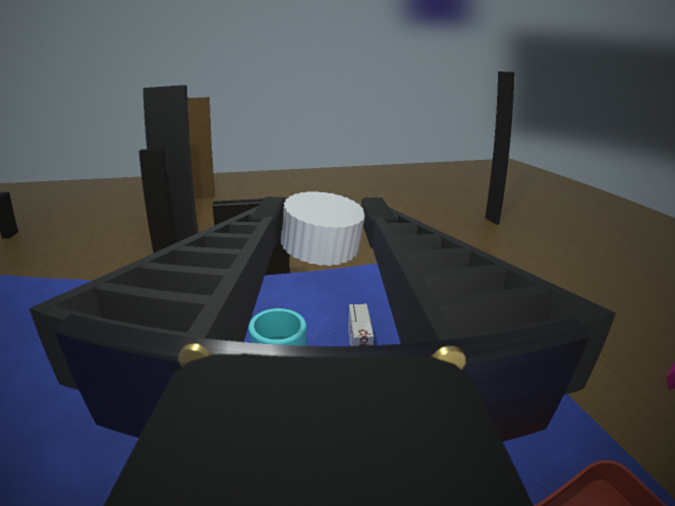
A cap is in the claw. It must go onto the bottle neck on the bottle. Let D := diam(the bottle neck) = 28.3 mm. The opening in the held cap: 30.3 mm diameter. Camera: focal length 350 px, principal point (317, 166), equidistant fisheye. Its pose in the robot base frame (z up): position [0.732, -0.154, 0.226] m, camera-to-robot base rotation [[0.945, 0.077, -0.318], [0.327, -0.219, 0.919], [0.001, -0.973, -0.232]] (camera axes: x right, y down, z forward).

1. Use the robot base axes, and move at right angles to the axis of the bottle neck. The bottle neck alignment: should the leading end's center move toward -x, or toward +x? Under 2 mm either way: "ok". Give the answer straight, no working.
-x
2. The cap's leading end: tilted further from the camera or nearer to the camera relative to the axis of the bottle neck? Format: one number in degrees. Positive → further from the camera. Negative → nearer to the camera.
5.2
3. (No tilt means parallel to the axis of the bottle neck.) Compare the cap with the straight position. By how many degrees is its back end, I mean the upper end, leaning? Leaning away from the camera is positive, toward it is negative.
-5.2°
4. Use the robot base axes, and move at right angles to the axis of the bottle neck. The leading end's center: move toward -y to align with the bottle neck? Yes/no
yes
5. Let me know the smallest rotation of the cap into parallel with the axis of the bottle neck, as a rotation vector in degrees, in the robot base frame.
[-2, -8, 0]
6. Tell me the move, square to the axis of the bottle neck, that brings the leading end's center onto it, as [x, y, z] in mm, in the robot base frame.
[-18.2, -10.4, 0.0]
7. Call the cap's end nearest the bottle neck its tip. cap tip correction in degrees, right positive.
6.8
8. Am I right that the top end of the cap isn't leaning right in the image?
No
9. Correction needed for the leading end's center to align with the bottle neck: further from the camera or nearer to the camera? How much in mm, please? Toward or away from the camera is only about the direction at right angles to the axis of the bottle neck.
nearer, 2.5 mm
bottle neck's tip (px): (277, 324)
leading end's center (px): (319, 243)
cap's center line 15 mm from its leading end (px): (324, 213)
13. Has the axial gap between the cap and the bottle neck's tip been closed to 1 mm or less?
no
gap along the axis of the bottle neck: 43.7 mm
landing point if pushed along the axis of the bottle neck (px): (319, 320)
